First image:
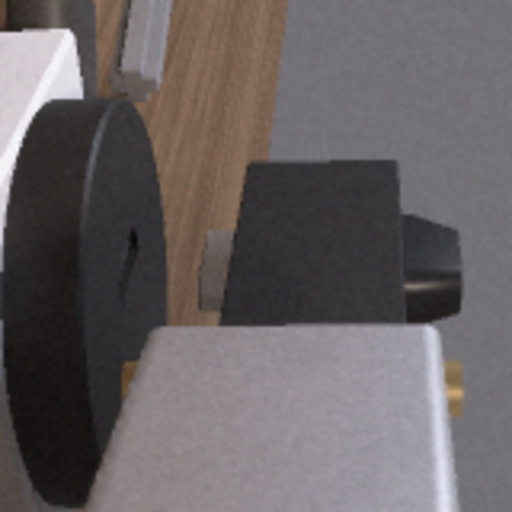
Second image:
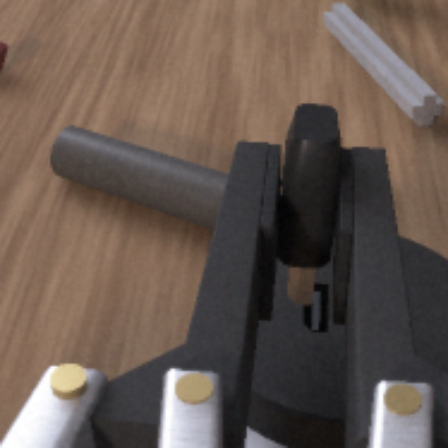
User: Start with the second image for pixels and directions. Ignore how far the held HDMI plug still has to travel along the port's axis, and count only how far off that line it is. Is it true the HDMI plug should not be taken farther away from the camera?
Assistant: No
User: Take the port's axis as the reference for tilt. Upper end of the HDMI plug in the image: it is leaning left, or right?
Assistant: right
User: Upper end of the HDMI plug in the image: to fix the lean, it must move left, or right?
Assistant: left
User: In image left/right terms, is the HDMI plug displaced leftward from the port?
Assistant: Yes
